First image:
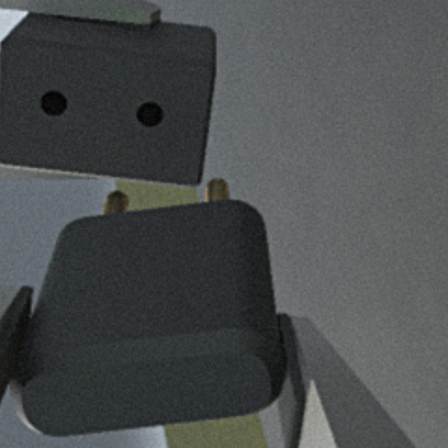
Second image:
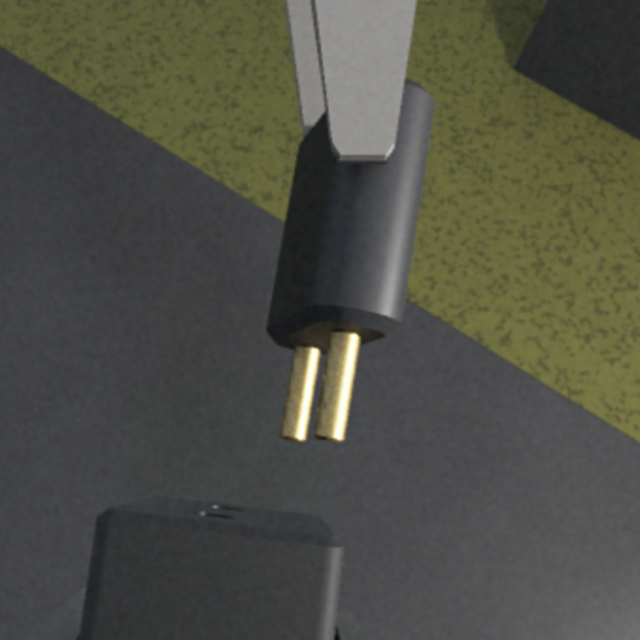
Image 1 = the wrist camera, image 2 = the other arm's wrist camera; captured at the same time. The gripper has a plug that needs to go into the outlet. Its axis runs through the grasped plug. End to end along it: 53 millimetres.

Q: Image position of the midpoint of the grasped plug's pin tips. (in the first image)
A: (167, 193)
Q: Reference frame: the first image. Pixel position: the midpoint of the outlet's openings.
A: (102, 108)
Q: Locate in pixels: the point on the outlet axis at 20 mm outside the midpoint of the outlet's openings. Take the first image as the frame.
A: (86, 147)
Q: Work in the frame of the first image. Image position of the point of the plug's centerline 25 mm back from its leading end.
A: (159, 269)
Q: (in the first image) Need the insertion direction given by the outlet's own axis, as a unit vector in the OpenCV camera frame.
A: [-0.01, -0.30, 0.96]
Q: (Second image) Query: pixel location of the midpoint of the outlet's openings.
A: (220, 511)
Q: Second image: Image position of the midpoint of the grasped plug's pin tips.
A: (308, 440)
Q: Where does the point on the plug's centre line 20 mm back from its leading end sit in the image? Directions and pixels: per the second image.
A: (329, 314)
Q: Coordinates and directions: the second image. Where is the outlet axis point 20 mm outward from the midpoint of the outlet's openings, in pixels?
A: (239, 364)
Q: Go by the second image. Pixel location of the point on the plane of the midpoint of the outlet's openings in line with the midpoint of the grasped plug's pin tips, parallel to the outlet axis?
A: (299, 515)
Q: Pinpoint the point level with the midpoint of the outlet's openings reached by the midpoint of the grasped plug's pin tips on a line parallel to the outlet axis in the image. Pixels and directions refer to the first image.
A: (170, 168)
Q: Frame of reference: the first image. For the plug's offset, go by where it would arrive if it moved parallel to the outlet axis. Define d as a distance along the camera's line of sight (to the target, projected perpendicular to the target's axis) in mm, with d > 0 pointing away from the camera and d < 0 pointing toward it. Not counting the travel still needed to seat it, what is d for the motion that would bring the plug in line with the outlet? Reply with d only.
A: -9
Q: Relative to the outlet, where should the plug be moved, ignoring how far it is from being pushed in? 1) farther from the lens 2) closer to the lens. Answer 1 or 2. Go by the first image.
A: 2
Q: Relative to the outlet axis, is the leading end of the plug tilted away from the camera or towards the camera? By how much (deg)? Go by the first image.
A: 3° towards
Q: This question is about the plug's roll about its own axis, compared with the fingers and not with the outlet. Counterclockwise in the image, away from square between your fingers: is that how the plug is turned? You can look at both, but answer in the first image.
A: Yes
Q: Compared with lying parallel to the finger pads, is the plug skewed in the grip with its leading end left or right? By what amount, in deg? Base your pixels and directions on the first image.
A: 1° left
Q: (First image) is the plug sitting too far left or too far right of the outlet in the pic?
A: too far right
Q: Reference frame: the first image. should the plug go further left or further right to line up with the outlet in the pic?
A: further left
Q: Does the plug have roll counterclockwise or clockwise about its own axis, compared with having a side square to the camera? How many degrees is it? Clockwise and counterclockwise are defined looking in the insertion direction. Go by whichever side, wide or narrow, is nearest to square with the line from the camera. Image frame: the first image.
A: 14° counterclockwise
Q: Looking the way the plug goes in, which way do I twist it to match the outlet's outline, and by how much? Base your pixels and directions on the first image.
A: Clockwise, 15°
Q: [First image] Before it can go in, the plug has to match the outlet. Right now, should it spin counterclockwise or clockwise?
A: clockwise
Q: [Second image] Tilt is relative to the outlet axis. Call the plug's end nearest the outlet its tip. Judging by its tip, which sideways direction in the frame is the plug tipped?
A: Left
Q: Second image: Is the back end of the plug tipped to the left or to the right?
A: right
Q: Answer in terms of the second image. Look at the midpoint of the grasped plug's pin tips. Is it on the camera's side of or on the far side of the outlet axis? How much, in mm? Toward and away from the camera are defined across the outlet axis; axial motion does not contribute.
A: 15 mm to the far side
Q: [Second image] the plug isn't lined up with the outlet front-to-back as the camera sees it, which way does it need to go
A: forward, toward the camera
